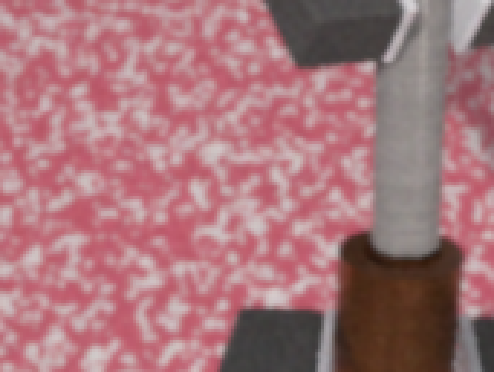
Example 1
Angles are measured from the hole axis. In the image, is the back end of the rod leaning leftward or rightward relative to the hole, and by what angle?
Leftward, 2°
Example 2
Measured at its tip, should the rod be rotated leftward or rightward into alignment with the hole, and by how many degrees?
Leftward, 2°
